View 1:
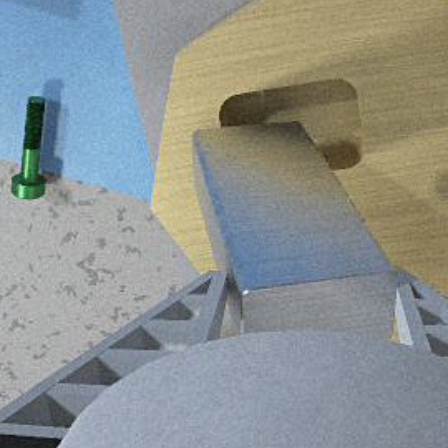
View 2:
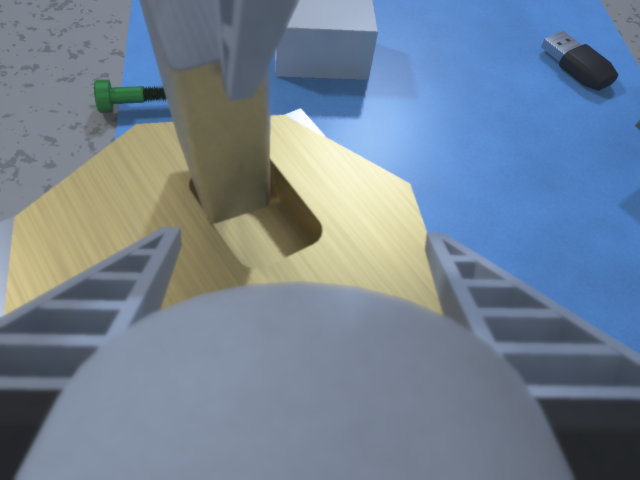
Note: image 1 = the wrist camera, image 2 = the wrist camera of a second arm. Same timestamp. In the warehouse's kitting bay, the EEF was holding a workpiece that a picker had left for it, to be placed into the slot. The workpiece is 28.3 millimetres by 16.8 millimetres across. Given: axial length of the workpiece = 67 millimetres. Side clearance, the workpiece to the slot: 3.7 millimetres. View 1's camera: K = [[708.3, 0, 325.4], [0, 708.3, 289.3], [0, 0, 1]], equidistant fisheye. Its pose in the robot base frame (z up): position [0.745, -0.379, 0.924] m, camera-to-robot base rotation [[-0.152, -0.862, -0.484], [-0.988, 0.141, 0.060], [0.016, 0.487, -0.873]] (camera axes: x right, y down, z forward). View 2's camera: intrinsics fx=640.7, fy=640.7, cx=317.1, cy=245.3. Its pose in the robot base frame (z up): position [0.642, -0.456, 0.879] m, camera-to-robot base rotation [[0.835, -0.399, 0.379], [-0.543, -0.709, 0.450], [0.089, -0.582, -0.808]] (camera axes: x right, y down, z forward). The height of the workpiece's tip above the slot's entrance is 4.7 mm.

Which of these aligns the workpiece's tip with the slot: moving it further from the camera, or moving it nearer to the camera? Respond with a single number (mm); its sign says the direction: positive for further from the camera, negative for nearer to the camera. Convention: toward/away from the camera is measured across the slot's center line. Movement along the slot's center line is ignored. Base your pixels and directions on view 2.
-9.0
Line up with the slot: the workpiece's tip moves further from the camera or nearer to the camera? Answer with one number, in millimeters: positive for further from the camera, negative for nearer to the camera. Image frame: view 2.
-9.0
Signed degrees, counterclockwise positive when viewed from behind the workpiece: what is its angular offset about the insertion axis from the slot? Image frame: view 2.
-10
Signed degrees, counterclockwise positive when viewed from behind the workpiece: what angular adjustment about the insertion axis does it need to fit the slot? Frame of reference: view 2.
+10
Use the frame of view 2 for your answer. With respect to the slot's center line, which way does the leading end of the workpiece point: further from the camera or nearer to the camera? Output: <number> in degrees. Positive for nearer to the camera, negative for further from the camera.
-17
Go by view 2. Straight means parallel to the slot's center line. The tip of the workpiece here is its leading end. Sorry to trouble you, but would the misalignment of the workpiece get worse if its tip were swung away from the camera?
Yes
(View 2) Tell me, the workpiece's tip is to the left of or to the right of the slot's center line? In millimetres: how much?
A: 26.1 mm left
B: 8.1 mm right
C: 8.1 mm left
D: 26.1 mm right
C
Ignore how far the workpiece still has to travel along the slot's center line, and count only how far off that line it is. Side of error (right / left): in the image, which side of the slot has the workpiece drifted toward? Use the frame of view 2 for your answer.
Left
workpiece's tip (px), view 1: (247, 155)
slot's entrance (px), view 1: (292, 131)
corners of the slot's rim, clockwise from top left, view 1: (214, 98), (355, 75), (367, 165), (233, 186)
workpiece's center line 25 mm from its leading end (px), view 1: (268, 202)
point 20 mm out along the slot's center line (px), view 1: (290, 156)
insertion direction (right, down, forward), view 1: [-0.02, -0.49, 0.87]
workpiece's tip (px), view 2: (223, 168)
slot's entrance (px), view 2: (254, 206)
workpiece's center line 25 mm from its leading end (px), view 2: (215, 119)
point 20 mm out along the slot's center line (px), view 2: (255, 152)
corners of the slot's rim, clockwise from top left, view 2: (181, 177), (260, 146), (331, 235), (247, 275)
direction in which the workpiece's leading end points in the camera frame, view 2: [-0.07, 0.32, 0.95]
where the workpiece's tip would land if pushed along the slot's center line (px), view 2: (223, 180)
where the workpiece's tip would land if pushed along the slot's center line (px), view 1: (249, 149)
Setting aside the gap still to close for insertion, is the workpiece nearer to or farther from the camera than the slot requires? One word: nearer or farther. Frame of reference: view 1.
farther
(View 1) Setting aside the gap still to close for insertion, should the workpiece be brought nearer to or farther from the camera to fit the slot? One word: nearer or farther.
nearer
